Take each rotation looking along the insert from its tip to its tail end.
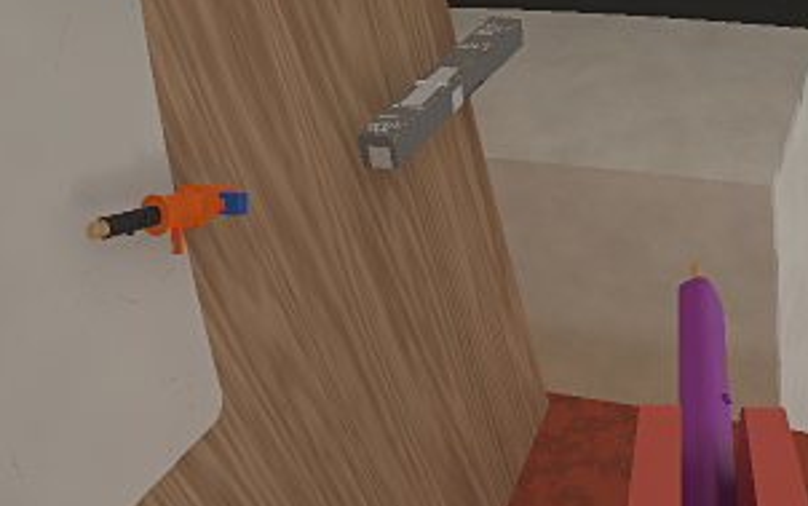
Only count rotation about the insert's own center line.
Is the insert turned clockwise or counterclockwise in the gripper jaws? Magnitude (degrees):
27° clockwise
